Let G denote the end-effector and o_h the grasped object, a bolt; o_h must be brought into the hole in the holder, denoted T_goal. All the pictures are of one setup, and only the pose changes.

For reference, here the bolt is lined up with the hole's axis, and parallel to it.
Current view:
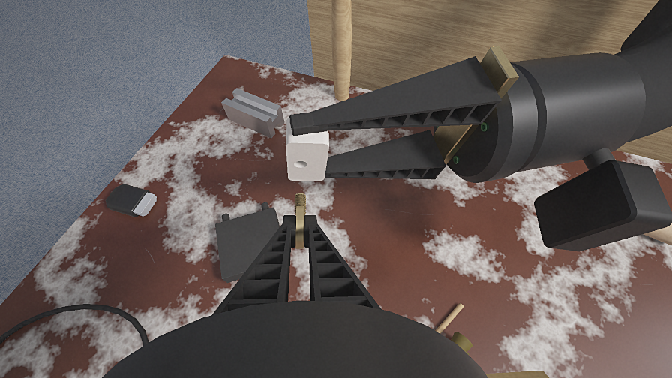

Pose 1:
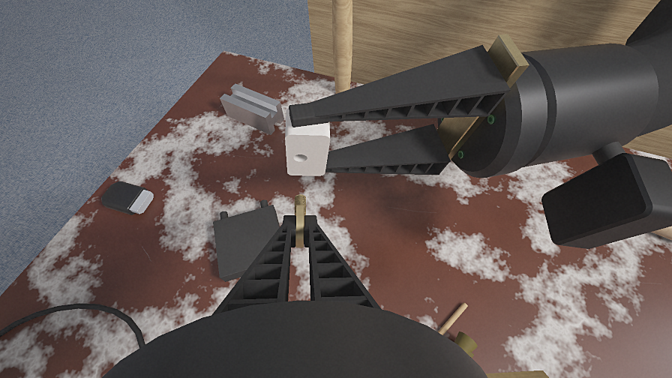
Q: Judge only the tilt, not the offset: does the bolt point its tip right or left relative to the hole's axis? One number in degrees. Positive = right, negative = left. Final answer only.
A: 0.0
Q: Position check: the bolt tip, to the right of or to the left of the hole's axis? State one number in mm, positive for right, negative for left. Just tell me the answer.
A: 0.2
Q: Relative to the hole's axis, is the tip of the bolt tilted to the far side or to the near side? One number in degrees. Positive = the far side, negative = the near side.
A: 9.3

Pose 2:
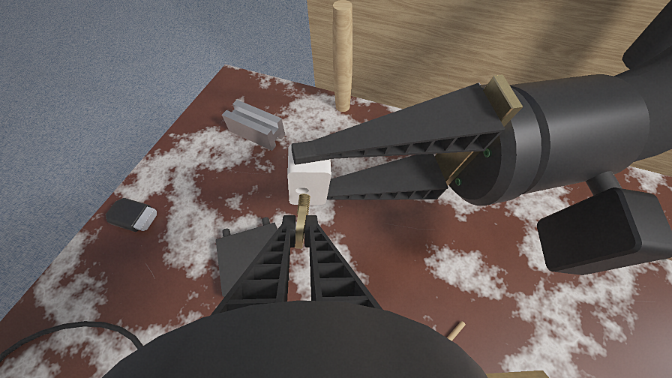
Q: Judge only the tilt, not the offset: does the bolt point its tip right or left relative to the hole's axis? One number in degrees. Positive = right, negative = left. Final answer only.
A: 6.0
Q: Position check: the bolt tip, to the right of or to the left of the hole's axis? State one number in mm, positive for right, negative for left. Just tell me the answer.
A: 1.4
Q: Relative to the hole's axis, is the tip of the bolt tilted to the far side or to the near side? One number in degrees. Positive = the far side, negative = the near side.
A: 0.5

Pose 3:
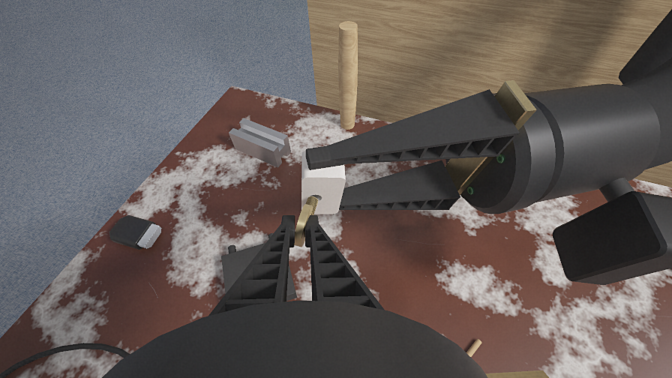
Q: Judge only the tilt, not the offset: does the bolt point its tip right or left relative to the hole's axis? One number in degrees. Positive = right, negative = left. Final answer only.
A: 15.8
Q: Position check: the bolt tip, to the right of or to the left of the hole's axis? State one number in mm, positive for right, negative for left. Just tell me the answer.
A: -1.2
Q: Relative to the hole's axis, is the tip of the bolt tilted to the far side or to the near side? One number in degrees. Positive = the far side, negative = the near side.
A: 12.5
